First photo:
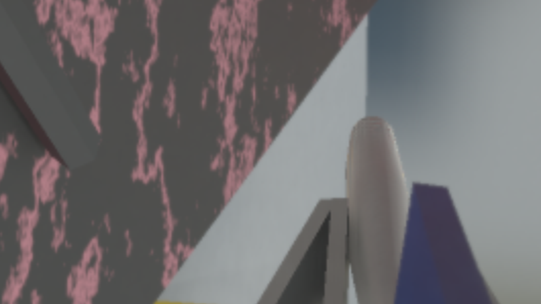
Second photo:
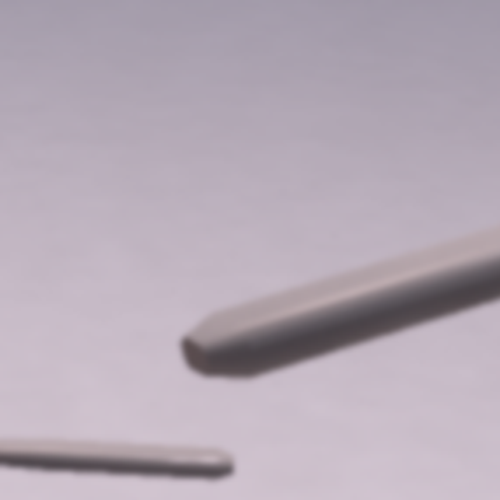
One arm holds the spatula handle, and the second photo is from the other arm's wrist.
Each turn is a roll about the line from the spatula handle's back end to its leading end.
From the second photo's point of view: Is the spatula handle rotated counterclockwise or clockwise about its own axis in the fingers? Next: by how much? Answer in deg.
Counterclockwise, 8.3°
